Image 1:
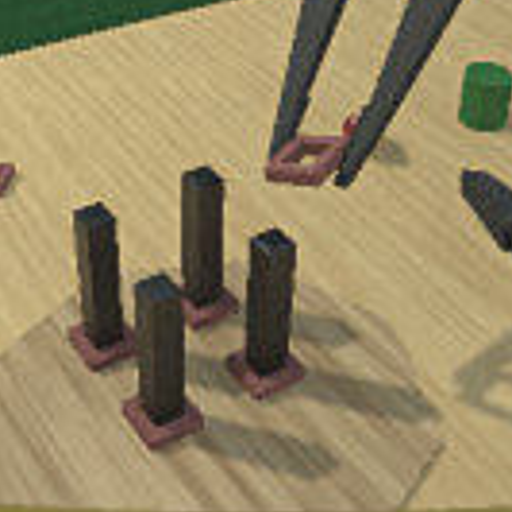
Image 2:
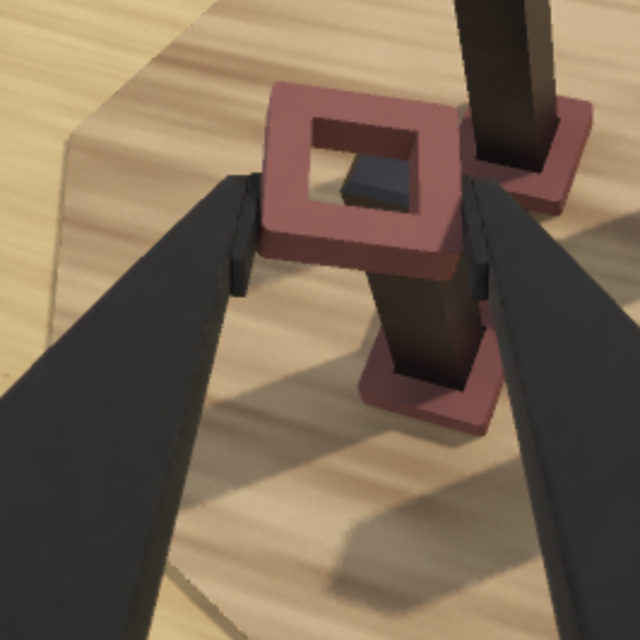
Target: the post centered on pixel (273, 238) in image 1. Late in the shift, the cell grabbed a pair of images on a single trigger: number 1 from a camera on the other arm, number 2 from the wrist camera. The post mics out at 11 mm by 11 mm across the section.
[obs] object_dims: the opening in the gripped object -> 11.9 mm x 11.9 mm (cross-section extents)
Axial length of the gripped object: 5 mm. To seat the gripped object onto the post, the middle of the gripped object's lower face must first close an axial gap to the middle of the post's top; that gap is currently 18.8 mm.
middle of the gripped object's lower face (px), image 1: (310, 166)
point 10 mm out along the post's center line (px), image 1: (275, 212)
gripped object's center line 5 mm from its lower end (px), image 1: (305, 153)
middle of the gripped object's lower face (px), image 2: (356, 194)
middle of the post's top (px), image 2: (393, 160)
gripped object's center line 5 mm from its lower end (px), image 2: (364, 165)
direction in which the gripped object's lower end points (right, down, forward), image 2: [-0.18, 0.62, 0.76]
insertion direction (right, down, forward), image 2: [0.17, 0.53, 0.83]
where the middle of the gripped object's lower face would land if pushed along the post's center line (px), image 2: (380, 275)
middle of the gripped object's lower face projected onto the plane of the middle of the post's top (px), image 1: (306, 215)

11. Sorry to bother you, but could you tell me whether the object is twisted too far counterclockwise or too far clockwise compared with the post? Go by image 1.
Counterclockwise

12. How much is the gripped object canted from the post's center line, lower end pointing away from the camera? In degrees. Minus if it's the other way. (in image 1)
-4

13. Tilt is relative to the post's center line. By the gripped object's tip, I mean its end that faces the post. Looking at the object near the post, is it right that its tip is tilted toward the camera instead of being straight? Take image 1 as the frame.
Yes

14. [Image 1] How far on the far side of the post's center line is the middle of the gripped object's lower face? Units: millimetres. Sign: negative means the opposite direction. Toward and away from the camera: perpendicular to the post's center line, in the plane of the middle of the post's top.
13

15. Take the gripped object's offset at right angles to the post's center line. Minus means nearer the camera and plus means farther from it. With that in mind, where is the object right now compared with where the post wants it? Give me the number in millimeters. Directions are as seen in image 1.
+13 mm

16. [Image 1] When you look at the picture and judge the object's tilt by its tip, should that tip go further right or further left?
The tip should go further left.

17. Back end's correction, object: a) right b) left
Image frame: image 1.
a

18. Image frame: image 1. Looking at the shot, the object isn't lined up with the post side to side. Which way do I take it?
Left

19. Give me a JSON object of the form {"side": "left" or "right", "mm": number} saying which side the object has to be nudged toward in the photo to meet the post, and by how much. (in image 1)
{"side": "left", "mm": 10}
